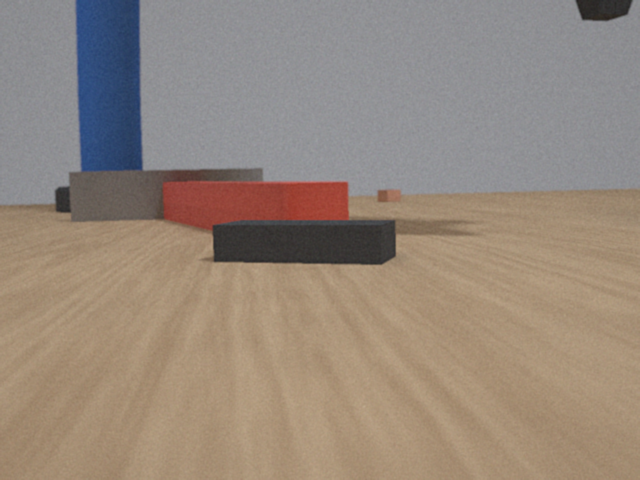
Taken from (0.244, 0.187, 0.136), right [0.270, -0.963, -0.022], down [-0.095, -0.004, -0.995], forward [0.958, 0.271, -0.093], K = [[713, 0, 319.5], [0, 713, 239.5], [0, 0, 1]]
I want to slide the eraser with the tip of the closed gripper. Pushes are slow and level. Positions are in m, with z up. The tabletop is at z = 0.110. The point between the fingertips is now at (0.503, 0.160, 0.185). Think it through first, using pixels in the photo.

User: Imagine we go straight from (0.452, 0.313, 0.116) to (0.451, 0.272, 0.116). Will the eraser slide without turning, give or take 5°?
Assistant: Center of mass: (305, 240)
Path: (121, 238) to (238, 239)
The line of the push goes through the center of mass.
That leaves almost no lever to turn it.
Answer: Yes.
